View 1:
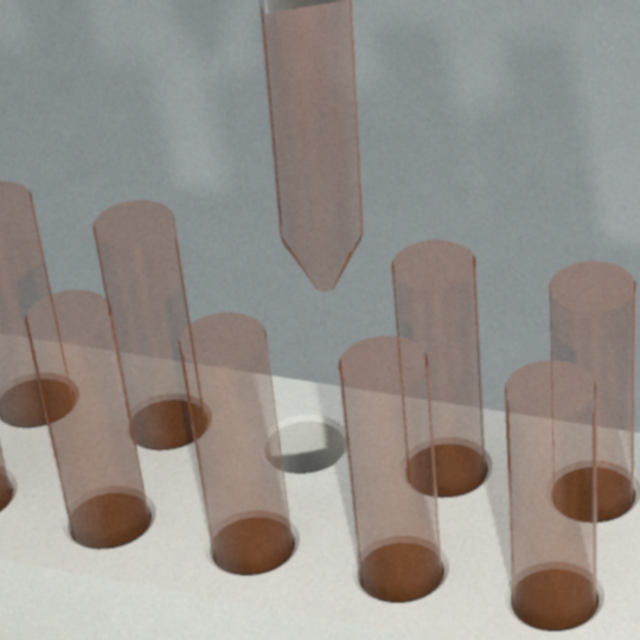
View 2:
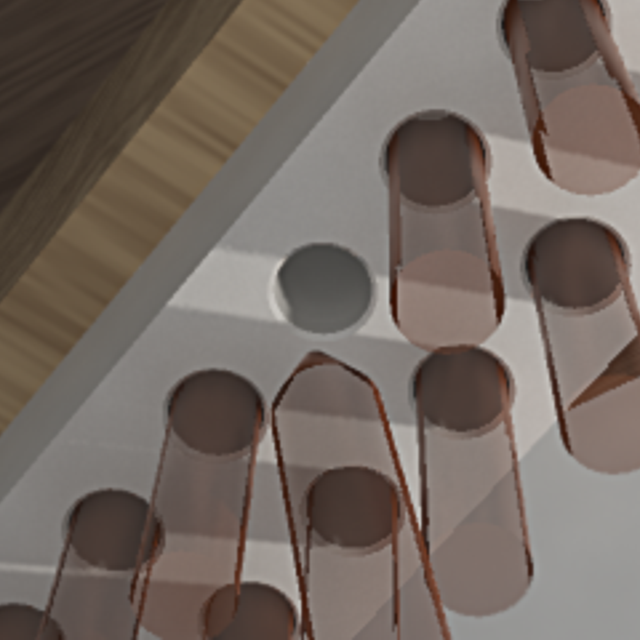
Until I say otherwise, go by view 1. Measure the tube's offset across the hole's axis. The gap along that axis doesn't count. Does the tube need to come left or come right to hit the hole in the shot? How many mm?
Left, 7.2 mm

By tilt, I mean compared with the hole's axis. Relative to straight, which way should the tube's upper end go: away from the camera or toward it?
Its upper end should go away from the camera.

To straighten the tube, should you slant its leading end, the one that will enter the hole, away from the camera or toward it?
toward

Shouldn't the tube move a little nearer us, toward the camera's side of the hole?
Yes

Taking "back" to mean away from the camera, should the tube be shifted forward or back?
forward

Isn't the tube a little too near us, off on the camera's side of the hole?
No
